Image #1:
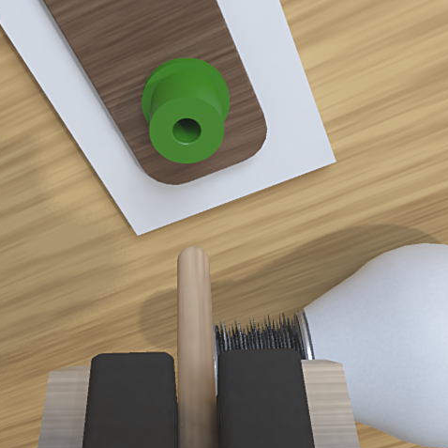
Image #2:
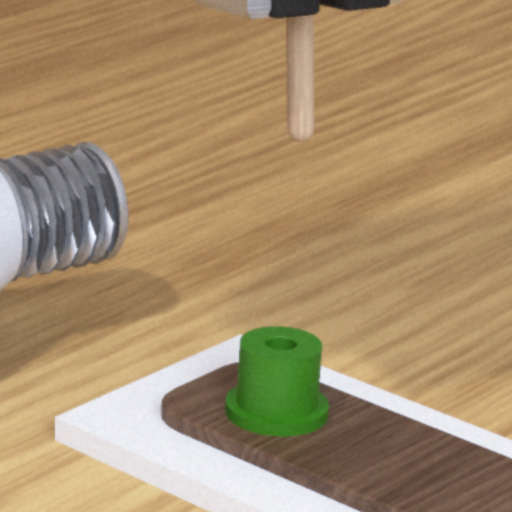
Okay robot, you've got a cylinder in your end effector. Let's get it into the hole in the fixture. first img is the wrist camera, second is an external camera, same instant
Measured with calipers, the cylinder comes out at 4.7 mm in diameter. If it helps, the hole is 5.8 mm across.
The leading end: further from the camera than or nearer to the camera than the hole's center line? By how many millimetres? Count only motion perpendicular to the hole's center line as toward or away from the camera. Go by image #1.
2.8 mm nearer
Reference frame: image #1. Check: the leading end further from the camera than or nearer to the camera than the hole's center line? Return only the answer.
nearer
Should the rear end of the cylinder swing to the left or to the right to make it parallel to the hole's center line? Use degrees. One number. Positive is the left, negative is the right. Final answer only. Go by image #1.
-0.5
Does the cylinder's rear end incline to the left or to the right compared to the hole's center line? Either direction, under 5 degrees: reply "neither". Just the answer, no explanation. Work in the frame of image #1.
neither
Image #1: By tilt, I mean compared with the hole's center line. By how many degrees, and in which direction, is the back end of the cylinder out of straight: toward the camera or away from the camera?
9.0°, away from the camera
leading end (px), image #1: [192, 250]
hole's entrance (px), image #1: [186, 131]
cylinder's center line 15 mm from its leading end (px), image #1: [195, 337]
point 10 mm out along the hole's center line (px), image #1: [187, 157]
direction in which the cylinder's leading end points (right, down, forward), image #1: [-0.02, -0.73, 0.68]
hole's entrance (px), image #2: [281, 343]
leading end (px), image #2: [300, 141]
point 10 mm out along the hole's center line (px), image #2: [284, 293]
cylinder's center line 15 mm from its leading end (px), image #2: [300, 57]
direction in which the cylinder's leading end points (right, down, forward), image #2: [0.05, 0.96, 0.28]
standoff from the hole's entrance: 40.4 mm
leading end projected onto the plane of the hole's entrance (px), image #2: [286, 349]
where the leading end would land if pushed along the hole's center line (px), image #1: [187, 119]
